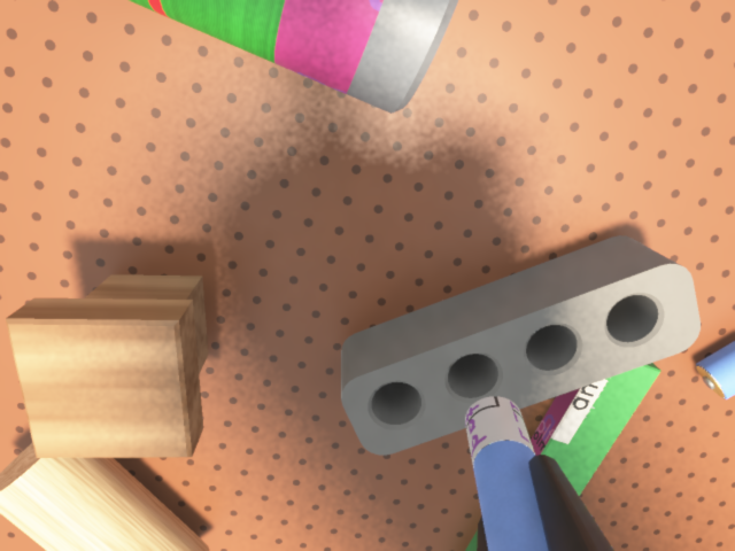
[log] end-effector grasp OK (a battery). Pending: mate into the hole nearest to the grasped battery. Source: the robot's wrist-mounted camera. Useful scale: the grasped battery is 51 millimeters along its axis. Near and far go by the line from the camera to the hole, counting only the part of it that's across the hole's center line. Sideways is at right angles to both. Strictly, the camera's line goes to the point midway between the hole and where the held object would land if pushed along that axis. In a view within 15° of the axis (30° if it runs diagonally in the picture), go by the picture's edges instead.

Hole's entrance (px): [473, 378]
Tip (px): [492, 418]
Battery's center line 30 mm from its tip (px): [517, 512]
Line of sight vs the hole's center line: 34°
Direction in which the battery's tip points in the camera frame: [0.05, -0.40, 0.92]
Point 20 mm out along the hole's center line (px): [492, 419]
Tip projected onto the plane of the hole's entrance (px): [474, 377]
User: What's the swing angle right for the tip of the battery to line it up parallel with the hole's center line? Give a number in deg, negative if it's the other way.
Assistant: -6
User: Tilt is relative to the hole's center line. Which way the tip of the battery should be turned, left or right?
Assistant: It should be turned to the left.
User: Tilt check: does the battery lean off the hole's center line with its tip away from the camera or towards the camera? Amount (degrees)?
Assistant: 0°
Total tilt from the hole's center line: 6°
